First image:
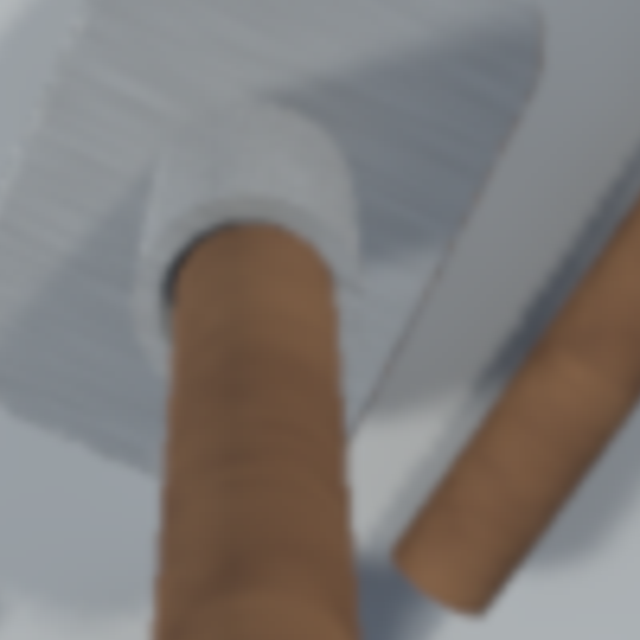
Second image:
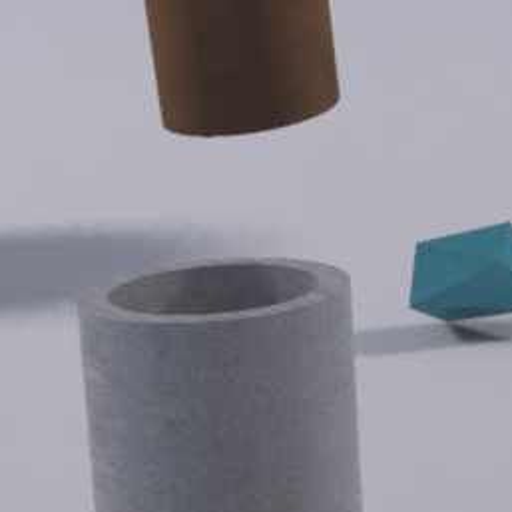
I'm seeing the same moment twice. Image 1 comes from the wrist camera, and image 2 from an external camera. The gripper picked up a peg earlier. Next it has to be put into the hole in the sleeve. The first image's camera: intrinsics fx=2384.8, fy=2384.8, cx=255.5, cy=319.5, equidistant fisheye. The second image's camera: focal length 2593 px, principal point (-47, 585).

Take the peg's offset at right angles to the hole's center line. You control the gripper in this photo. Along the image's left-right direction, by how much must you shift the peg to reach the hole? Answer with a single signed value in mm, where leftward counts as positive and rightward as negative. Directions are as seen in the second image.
+3.7 mm
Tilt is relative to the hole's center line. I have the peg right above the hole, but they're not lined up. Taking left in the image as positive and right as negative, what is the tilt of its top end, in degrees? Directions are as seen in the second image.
4°
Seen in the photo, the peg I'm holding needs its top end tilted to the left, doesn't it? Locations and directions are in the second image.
No
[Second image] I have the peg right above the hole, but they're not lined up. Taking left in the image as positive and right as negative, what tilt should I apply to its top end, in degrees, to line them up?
-4°
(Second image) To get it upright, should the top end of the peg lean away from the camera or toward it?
away
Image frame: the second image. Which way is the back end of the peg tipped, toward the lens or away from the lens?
Toward the lens
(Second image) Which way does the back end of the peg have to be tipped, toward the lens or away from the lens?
Away from the lens
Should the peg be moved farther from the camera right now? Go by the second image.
No
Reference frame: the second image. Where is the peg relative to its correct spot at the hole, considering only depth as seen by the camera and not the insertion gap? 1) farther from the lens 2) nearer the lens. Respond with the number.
1
